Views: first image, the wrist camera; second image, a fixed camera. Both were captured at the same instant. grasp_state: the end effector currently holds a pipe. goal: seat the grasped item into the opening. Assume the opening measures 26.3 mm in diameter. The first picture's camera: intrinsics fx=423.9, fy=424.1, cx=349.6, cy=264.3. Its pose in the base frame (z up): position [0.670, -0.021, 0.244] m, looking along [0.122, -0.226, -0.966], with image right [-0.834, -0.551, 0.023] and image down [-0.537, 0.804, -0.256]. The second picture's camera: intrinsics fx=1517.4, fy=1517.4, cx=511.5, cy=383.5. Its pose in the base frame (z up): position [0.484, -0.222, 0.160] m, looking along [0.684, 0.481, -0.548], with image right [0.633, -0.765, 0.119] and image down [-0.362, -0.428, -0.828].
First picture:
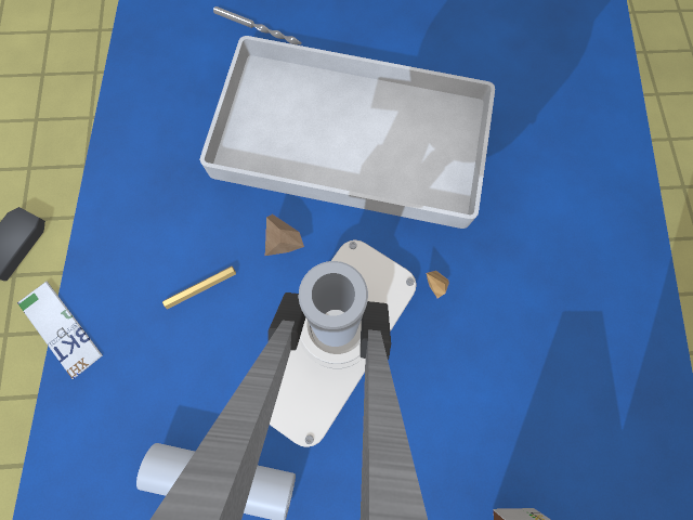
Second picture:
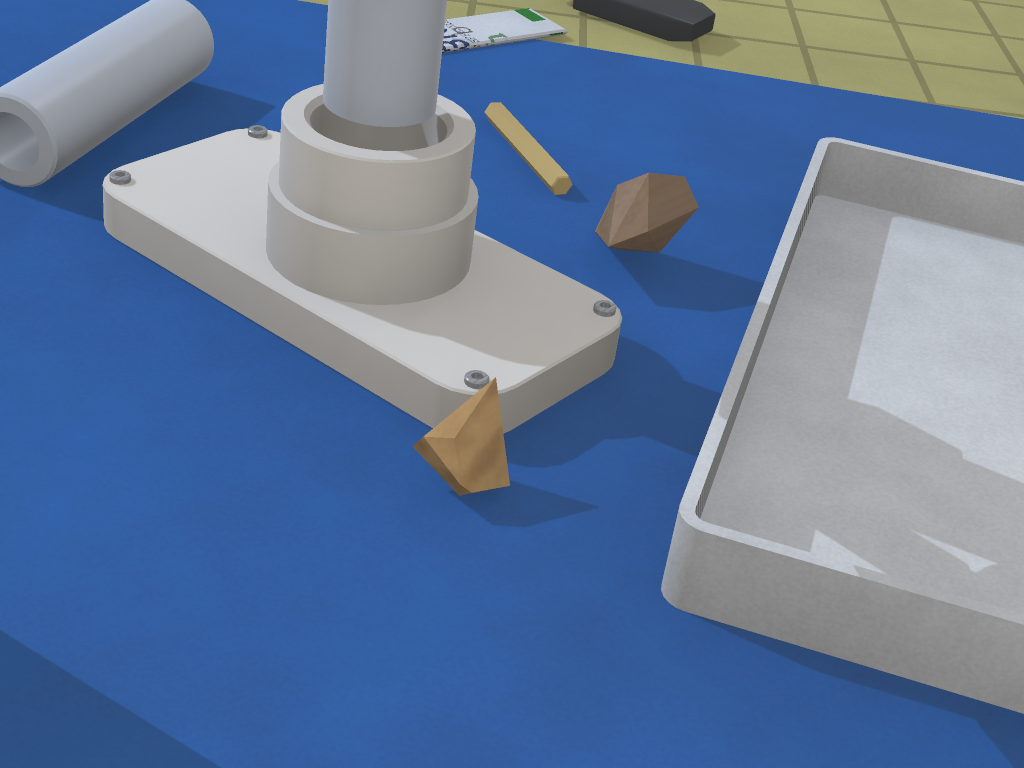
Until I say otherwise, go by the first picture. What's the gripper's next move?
It's lined up and straight, so push it straight in.
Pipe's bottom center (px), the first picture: [335, 323]
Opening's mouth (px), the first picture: [336, 323]
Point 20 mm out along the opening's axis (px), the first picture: [336, 318]
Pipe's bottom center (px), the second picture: [379, 102]
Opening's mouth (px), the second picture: [379, 118]
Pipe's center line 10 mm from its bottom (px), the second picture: [383, 53]
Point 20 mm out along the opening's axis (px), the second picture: [387, 17]
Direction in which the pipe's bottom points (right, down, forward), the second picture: [-0.12, 0.83, 0.55]
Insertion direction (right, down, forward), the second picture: [-0.12, 0.83, 0.55]
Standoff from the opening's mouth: 2.8 mm
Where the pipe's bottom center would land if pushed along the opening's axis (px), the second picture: [378, 116]
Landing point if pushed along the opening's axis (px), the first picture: [335, 324]
